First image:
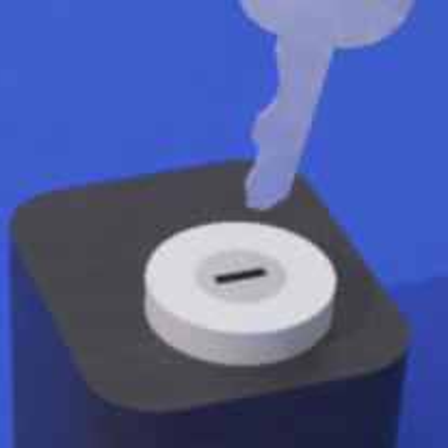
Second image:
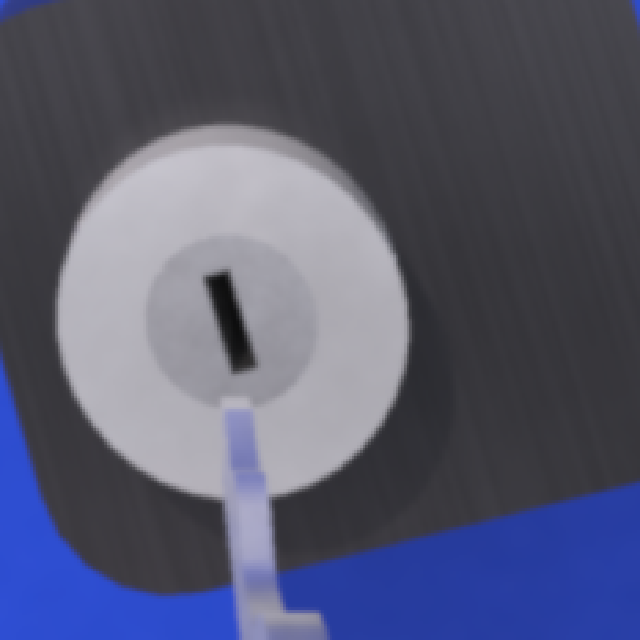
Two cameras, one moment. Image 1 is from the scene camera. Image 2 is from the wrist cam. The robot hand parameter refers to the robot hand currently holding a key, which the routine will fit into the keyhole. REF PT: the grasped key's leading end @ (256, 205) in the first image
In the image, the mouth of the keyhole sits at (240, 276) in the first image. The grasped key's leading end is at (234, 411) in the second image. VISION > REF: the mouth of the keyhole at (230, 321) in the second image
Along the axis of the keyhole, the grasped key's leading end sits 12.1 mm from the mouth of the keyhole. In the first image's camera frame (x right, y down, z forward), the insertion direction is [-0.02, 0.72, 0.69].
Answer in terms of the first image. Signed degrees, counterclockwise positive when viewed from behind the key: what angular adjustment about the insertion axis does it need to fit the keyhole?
+17.4

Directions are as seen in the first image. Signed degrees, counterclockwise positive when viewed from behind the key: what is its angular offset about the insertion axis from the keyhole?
-17.4

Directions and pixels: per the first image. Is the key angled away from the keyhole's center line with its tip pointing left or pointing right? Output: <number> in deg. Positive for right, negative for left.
-11.9

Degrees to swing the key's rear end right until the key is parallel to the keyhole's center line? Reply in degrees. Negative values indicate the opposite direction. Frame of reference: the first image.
-11.9

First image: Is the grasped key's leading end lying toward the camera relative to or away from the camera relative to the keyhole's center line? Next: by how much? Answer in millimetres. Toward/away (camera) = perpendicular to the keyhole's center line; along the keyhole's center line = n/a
away, 1 mm

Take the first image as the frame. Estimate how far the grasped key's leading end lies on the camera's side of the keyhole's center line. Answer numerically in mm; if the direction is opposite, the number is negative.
-1

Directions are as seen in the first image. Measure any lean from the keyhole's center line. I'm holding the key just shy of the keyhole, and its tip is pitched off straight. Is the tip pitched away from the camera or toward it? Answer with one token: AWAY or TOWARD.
TOWARD

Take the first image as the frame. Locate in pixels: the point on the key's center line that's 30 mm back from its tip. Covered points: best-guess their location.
(314, 12)

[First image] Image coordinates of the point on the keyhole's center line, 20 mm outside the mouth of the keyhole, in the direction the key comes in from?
(248, 159)

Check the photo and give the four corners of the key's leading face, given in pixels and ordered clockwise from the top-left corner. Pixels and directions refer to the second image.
(220, 397), (248, 397), (247, 425), (220, 425)

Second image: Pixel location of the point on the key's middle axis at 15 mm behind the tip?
(255, 571)

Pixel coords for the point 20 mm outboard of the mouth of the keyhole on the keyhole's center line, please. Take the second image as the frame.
(228, 440)

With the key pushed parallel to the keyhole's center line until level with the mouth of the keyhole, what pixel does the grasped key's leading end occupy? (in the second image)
(235, 342)

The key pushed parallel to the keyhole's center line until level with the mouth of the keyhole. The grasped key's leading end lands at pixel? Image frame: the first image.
(251, 274)

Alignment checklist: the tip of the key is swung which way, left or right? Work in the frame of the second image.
left

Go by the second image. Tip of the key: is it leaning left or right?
Left.
